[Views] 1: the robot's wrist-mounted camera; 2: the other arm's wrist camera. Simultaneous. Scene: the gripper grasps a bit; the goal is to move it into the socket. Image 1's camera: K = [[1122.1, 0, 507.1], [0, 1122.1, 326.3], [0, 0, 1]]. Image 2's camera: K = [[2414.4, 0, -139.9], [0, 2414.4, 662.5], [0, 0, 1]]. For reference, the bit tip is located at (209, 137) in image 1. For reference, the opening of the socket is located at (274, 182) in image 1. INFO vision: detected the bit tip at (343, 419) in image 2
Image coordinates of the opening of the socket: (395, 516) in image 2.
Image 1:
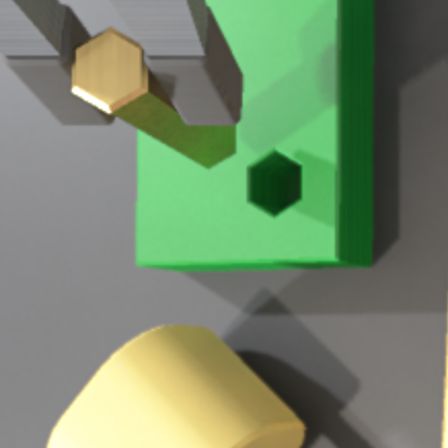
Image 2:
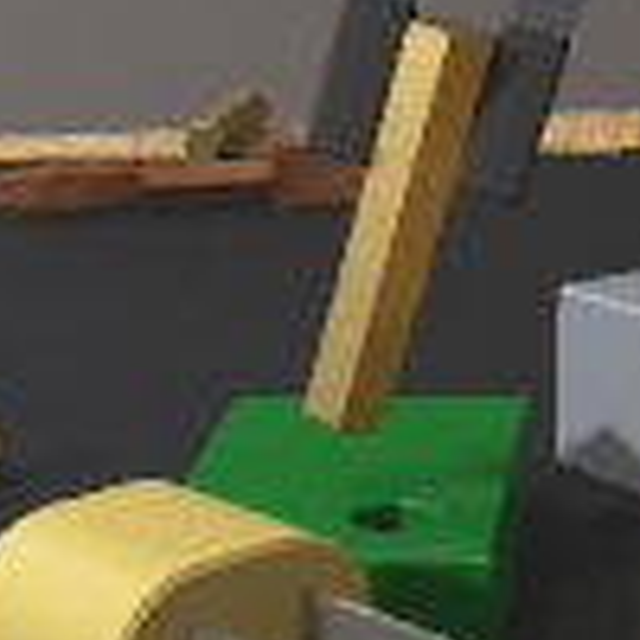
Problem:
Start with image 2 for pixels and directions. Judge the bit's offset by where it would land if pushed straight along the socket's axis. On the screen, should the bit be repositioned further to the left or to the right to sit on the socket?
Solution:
It should be repositioned further to the right.

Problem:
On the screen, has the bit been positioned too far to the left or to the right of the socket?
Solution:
It has been positioned too far to the left.

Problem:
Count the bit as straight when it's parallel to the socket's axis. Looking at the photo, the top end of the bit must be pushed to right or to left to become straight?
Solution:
left

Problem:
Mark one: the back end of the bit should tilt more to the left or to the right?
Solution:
left

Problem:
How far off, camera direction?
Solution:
6.4 mm too far from the camera.

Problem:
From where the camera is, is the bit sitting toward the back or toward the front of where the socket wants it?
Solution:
back

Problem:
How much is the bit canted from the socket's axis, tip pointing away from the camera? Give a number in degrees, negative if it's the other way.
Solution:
3
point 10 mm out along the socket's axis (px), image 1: (242, 172)
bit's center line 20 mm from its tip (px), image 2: (393, 241)
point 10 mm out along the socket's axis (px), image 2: (394, 425)
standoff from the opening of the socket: 8.9 mm
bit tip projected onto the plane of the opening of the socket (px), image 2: (344, 498)
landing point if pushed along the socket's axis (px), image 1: (239, 148)

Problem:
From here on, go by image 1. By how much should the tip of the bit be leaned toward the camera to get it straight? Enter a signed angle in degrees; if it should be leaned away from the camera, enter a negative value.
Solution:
16°

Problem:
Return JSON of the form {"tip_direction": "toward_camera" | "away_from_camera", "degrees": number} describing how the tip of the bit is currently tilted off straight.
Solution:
{"tip_direction": "away_from_camera", "degrees": 16}

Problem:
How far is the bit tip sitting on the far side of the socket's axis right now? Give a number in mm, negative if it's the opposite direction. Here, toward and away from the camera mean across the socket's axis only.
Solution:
7.6

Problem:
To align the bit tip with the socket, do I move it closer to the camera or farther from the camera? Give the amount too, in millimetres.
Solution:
7.6 mm closer
